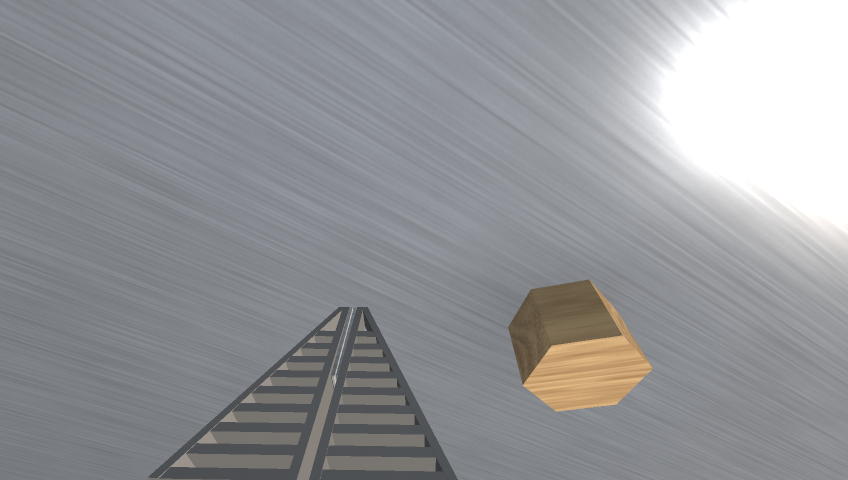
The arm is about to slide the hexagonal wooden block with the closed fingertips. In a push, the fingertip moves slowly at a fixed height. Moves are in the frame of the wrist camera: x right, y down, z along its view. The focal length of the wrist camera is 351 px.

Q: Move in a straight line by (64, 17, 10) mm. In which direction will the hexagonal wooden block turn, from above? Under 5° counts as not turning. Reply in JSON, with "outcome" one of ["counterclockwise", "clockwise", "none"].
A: {"outcome": "none"}
